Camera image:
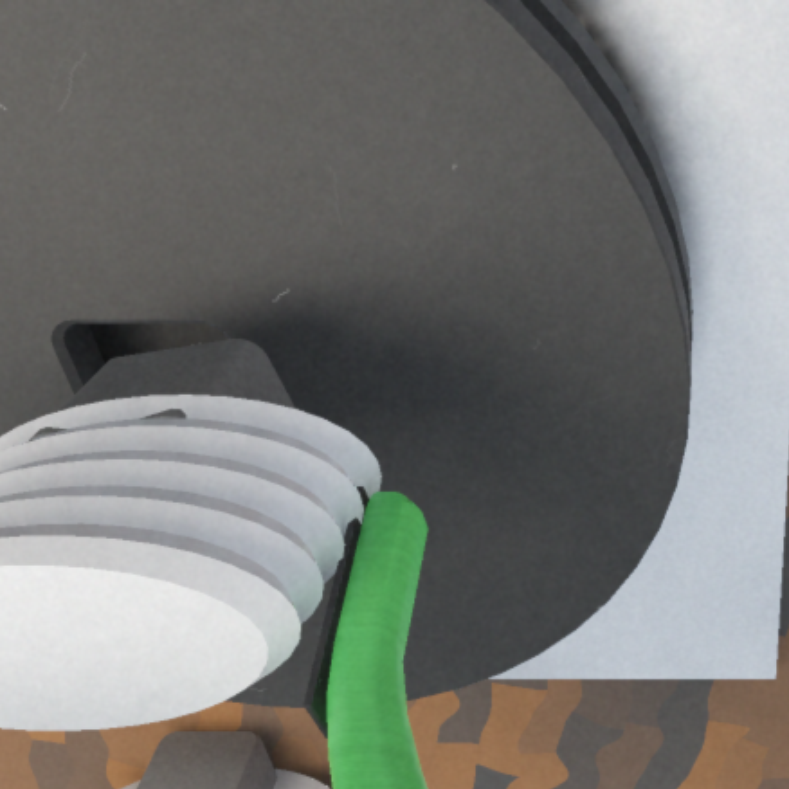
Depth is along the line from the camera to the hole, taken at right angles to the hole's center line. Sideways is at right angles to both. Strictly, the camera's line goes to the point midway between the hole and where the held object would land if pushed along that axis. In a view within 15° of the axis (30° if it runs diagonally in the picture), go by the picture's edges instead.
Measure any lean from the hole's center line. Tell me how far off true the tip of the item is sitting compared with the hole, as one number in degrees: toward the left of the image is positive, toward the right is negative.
-3.9°

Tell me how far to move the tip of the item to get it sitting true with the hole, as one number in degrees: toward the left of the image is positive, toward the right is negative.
3.9°

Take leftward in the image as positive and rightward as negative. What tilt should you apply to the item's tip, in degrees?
3.9°

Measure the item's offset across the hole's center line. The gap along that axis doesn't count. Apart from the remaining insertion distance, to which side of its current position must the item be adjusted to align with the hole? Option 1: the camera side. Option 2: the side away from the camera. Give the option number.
2

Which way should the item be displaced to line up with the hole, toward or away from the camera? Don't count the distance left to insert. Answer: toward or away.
away

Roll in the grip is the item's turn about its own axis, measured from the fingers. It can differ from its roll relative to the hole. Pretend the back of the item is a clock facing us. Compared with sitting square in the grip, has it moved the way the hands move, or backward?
It has moved backward, 12.0°.

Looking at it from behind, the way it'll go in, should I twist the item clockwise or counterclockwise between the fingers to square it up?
clockwise

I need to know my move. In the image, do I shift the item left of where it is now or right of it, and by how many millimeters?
Left of it, 6.7 mm

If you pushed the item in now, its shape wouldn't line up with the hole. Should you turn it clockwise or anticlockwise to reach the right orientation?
Turn it clockwise.
